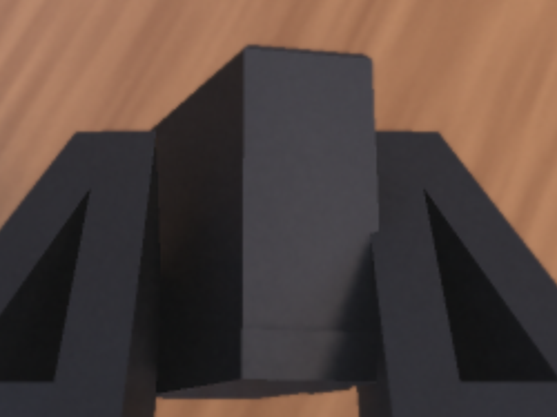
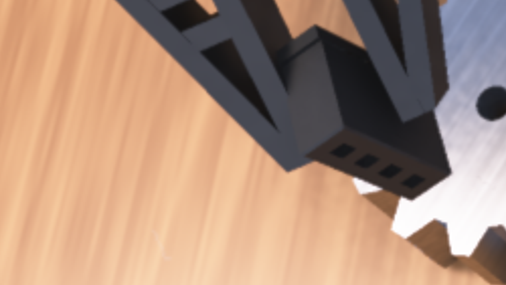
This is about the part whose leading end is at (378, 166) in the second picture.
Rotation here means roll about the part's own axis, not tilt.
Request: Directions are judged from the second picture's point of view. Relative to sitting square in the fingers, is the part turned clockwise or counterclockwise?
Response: Counterclockwise

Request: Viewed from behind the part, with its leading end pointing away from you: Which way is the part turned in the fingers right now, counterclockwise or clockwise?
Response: Clockwise
